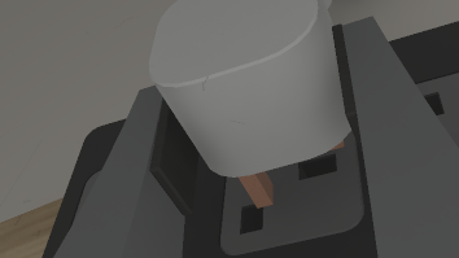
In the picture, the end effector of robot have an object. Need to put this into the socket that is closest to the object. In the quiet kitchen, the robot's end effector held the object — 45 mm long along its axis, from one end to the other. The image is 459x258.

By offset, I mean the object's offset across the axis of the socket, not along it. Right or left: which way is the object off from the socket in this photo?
It's off to the right.
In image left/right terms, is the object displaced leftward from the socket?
No
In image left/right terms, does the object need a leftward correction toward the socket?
Yes
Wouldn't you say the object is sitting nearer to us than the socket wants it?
No
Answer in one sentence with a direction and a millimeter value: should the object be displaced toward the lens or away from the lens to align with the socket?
It should be displaced 2.7 mm toward the lens.
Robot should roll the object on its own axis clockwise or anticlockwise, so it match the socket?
clockwise
